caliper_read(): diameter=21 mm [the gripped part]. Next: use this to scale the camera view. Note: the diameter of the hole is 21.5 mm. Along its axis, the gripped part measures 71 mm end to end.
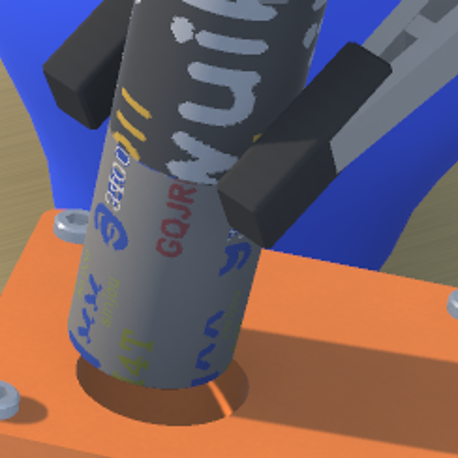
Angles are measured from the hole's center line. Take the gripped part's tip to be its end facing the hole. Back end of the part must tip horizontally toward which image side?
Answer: Left

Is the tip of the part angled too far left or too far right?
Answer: Too far left

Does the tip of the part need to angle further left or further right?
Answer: Further right

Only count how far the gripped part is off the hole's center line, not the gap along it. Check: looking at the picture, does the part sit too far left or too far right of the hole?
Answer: Too far left

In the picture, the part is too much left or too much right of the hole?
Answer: Too much left

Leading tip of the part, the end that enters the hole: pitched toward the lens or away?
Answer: Away

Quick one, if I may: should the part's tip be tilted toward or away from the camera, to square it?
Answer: Toward

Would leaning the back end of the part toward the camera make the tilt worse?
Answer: Yes

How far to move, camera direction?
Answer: 4.3 mm toward the camera.

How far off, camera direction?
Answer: 4.3 mm too far from the camera.
